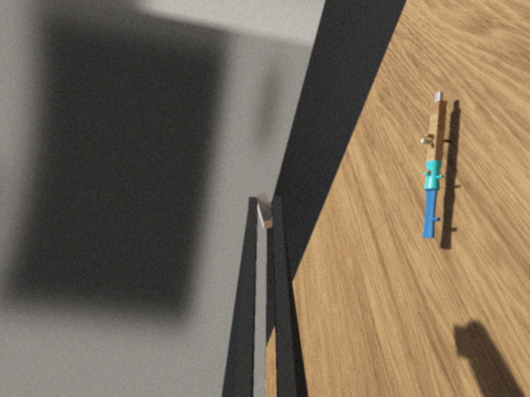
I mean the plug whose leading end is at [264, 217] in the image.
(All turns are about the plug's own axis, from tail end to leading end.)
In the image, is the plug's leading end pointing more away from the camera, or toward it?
away
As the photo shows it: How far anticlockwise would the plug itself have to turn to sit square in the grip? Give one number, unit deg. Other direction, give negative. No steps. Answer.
-16
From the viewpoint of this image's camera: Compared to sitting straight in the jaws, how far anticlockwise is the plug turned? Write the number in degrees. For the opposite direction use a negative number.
16
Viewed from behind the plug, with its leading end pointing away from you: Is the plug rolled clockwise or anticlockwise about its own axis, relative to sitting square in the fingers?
anticlockwise
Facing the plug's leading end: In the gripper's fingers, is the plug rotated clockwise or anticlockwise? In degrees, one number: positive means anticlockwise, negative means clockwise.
-16
